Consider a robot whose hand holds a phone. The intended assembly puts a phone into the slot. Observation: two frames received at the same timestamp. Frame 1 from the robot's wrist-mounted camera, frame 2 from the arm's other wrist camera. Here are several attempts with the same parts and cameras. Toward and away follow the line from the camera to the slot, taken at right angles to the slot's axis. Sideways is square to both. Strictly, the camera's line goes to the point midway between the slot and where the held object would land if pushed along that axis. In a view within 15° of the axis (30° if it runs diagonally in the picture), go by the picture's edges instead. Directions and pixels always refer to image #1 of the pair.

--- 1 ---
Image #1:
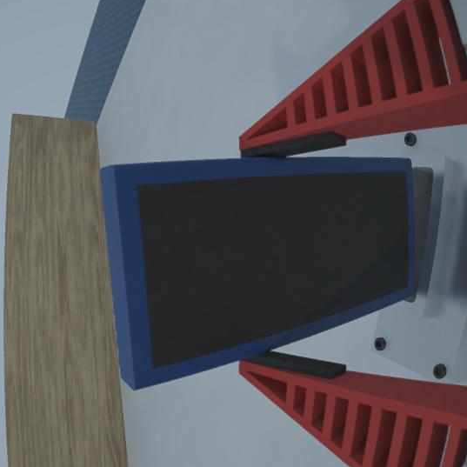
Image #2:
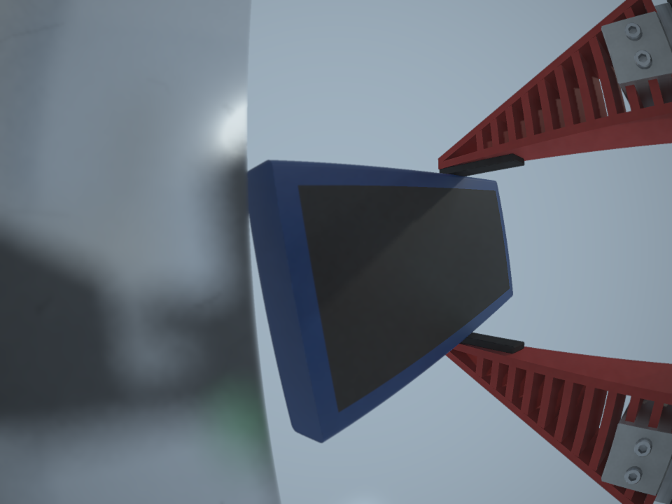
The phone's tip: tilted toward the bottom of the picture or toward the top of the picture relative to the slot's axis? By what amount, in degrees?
10 deg up
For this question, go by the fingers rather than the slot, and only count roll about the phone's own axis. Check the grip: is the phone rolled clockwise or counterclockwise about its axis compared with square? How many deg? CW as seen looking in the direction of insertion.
6 deg clockwise
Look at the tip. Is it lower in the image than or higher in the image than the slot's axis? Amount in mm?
1.8 mm higher
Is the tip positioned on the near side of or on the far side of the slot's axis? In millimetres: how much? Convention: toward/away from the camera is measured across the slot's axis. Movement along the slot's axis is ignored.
2.0 mm to the near side
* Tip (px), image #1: (404, 227)

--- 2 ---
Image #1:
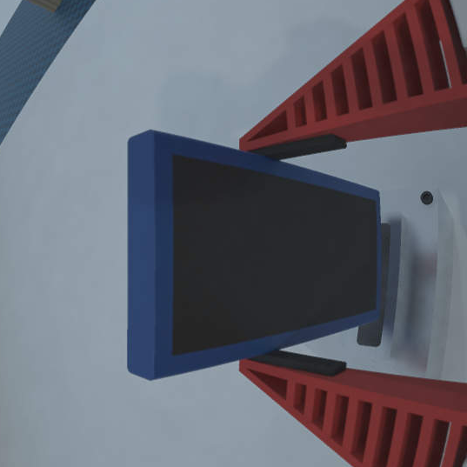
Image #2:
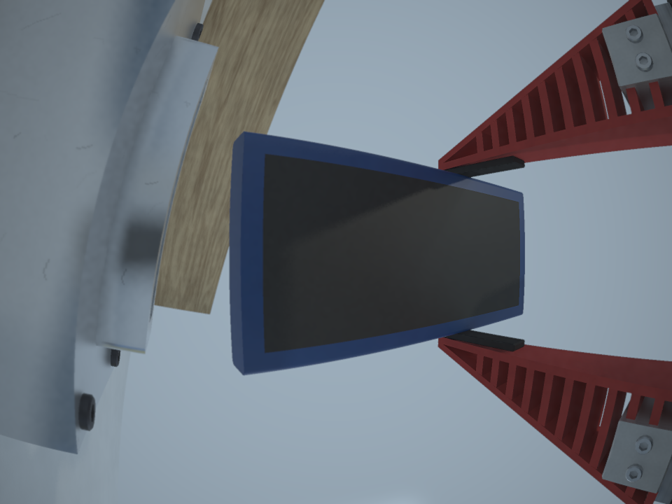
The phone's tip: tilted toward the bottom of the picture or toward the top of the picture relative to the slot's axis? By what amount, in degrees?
12 deg up
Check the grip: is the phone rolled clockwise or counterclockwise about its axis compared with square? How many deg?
0 deg
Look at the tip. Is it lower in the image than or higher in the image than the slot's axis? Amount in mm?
10.2 mm higher
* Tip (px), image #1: (370, 255)

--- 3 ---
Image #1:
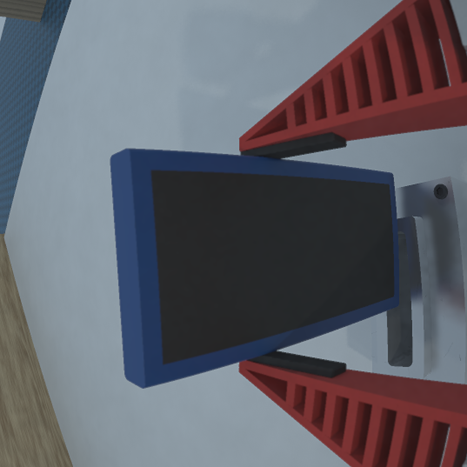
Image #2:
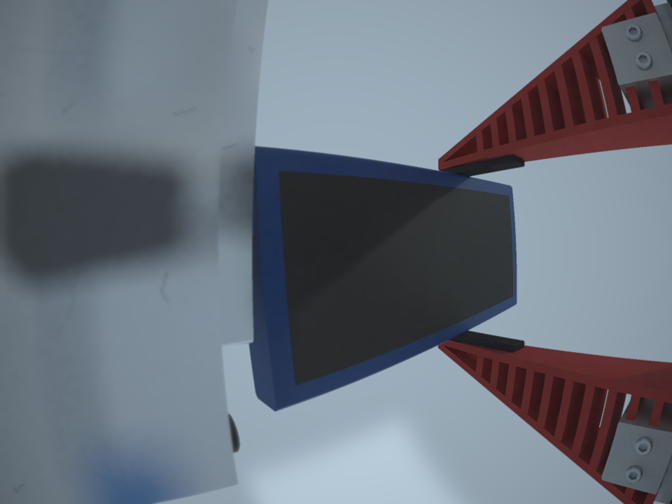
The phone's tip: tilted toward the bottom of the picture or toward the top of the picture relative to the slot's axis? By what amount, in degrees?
2 deg up
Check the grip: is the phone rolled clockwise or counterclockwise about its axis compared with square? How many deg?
0 deg
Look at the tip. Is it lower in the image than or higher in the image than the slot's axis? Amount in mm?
25.2 mm higher
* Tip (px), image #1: (387, 240)
